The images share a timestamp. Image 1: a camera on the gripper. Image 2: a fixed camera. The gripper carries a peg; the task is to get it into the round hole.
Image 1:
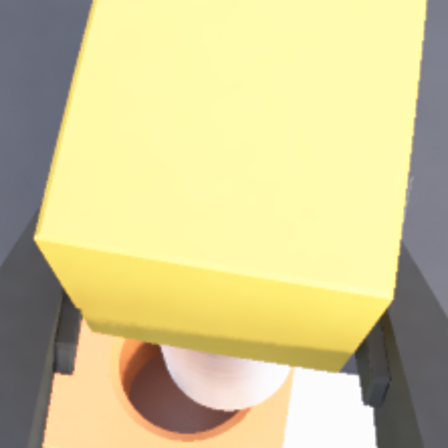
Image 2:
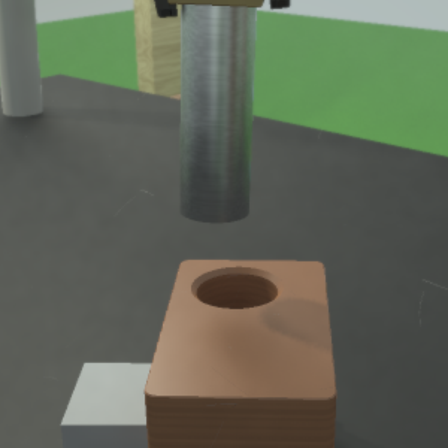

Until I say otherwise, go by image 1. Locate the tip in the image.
(228, 345)
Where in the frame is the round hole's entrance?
(187, 364)
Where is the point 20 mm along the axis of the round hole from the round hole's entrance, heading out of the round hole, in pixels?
(188, 344)
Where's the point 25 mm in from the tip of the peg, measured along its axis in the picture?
(230, 318)
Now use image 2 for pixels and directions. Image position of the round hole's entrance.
(237, 286)
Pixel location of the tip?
(214, 211)
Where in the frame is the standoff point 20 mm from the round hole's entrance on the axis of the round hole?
(236, 237)
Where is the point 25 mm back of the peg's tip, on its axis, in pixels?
(216, 144)
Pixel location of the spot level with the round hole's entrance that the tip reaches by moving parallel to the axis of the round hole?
(216, 285)
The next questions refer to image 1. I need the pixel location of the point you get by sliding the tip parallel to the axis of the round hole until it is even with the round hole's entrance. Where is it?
(221, 374)
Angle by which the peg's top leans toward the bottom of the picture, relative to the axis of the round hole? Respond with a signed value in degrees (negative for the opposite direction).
2
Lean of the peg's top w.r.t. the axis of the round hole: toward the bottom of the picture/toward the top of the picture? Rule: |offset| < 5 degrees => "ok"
ok
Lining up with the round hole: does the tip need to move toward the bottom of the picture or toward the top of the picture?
Up
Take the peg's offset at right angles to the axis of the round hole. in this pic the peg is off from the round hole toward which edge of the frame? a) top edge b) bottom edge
b
